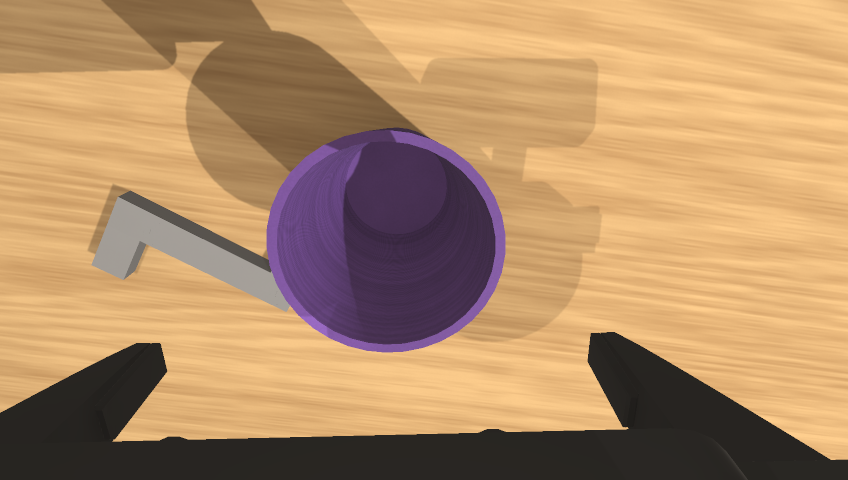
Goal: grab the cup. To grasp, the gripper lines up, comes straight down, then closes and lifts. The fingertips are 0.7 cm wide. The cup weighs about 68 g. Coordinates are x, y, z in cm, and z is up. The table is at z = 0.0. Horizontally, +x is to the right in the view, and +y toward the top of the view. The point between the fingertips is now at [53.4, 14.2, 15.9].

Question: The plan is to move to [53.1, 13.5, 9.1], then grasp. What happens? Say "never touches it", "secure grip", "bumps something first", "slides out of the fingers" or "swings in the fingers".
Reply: never touches it

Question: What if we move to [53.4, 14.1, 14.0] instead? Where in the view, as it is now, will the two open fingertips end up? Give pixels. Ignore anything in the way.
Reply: [201, 313] and [560, 305]

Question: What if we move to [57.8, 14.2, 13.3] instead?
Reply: [382, 295] and [722, 288]

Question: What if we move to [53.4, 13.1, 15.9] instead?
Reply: [174, 398] and [582, 388]

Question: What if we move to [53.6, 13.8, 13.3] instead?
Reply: [223, 310] and [561, 303]

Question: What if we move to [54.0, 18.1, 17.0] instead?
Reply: [123, 189] and [671, 177]

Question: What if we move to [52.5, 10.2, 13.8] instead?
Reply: [195, 434] and [514, 427]

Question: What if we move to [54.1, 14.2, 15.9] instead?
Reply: [200, 356] and [623, 346]

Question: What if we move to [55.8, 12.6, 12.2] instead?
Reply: [317, 326] and [622, 319]
